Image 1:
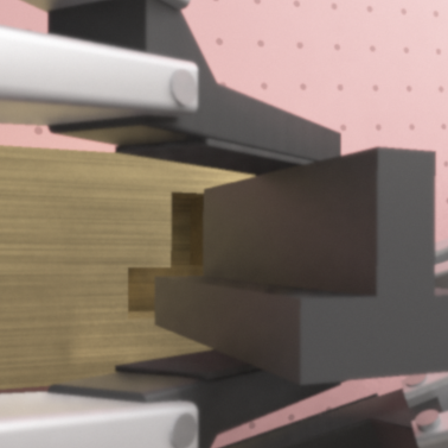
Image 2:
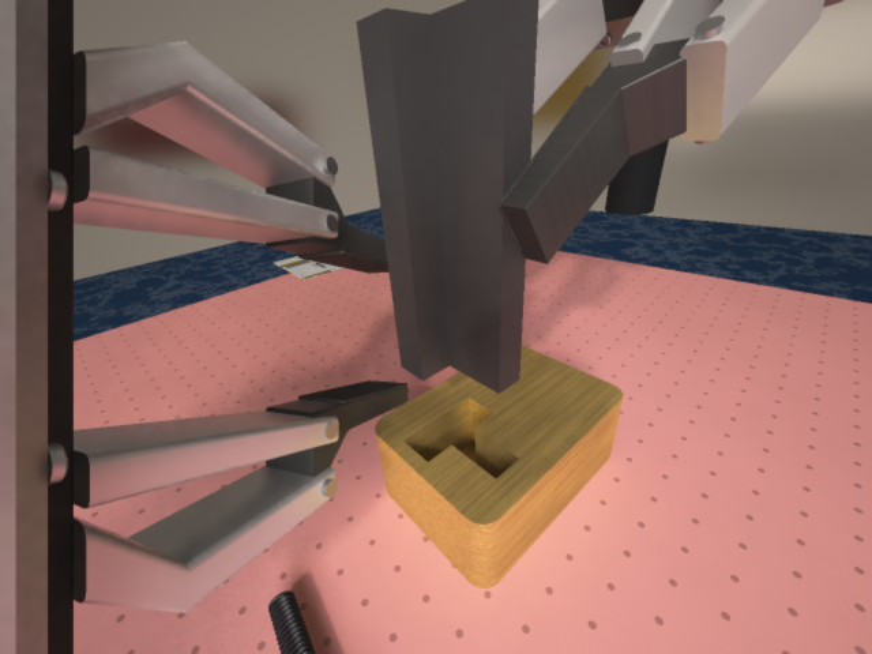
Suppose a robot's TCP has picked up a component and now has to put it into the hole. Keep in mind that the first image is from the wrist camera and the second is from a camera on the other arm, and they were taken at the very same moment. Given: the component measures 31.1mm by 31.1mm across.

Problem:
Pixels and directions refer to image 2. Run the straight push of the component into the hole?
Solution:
Yes. It's lined up and straight, so guide it straight in.
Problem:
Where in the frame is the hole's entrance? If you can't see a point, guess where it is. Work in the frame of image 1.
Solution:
(192, 254)
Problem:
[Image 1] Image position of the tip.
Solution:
(222, 256)
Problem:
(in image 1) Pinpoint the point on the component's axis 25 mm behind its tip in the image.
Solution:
(257, 257)
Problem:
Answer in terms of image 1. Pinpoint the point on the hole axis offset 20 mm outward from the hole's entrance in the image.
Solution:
(213, 255)
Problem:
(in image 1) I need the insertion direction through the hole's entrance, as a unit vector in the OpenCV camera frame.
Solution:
[-0.49, -0.01, 0.87]
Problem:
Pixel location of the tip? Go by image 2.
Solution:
(470, 365)
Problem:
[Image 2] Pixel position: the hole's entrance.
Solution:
(470, 441)
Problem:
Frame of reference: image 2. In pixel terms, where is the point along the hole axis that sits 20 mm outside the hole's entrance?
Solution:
(469, 396)
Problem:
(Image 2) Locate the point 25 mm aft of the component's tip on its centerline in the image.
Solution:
(468, 292)
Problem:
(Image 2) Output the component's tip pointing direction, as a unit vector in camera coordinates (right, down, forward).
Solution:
[0.06, 0.88, 0.47]
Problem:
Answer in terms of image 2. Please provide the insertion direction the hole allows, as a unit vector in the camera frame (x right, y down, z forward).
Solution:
[0.06, 0.88, 0.47]
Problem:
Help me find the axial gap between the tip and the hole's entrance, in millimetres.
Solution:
31.5
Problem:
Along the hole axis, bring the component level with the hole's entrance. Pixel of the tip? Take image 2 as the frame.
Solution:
(472, 439)
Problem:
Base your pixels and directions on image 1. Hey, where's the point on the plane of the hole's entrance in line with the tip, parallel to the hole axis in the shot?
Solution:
(189, 254)
